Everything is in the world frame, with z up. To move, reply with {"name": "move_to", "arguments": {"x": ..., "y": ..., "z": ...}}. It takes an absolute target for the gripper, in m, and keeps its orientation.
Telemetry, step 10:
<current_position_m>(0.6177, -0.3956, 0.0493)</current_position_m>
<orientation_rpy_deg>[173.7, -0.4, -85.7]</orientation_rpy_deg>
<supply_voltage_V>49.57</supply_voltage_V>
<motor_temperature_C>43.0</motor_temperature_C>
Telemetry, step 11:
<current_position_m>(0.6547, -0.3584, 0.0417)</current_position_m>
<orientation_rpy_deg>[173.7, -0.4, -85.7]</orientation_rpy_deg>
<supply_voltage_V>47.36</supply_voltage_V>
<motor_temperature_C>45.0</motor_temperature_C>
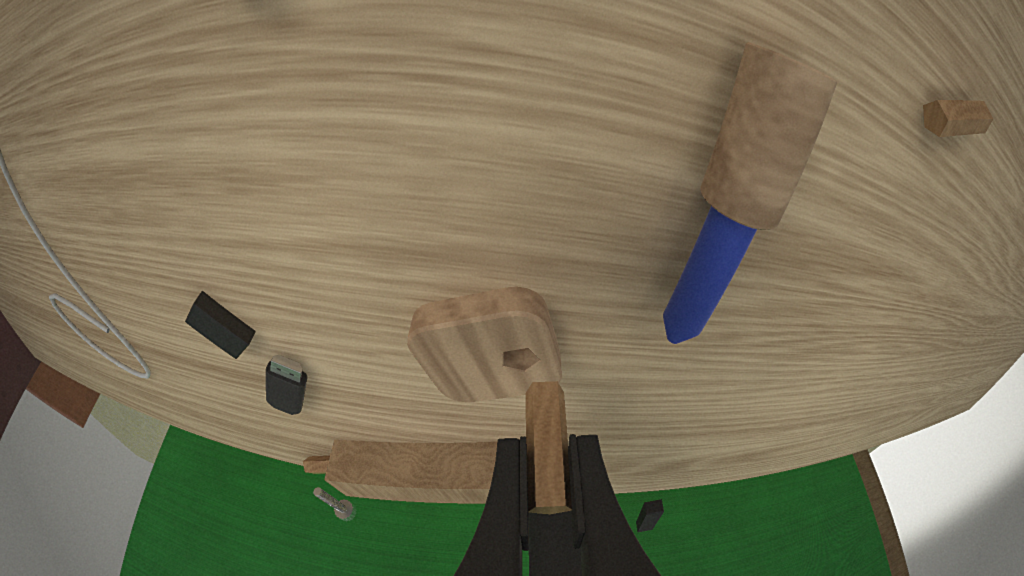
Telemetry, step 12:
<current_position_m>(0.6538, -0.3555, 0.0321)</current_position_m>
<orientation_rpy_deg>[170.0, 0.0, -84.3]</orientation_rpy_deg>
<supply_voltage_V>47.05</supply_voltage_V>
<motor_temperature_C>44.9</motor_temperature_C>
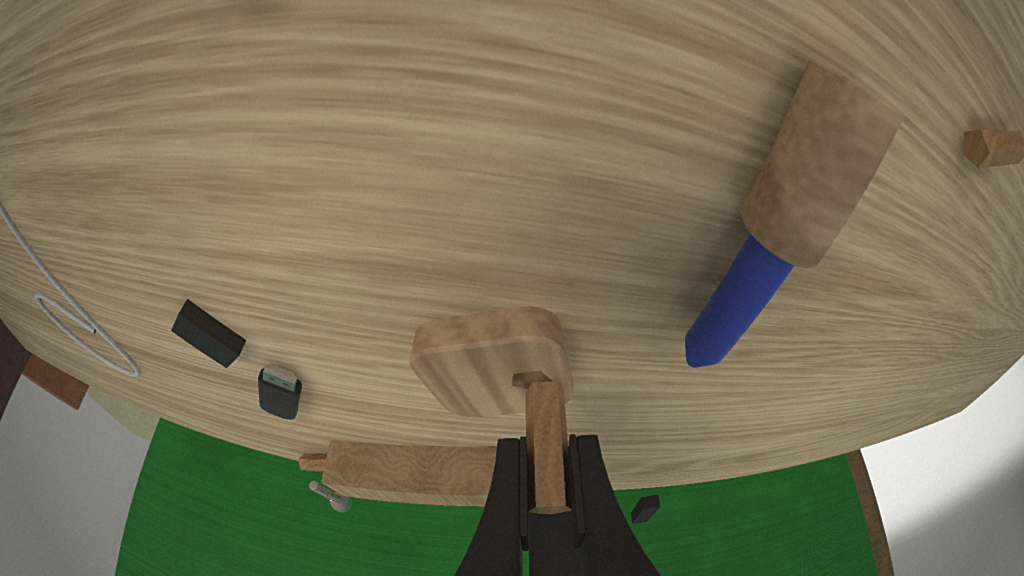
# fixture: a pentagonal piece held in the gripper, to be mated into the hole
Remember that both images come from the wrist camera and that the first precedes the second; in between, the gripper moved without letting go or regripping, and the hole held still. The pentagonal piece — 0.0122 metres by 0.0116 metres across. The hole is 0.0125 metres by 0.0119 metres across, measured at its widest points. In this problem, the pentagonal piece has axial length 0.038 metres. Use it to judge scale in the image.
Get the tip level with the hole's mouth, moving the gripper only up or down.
{"name": "move_to", "arguments": {"x": 0.6538, "y": -0.3555, "z": 0.0307}}
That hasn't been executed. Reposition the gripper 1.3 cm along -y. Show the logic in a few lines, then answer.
Now at (0.6538, -0.3555, 0.0321)
Move by (0.0000, -0.0130, 0.0000)
x: 0.6538 + 0.0000 = 0.6538
y: -0.3555 - 0.0130 = -0.3685
z: 0.0321 + 0.0000 = 0.0321
So: {"name": "move_to", "arguments": {"x": 0.6538, "y": -0.3685, "z": 0.0321}}
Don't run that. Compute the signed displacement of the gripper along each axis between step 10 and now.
(0.0361, 0.0401, -0.0172)
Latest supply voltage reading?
47.05 V
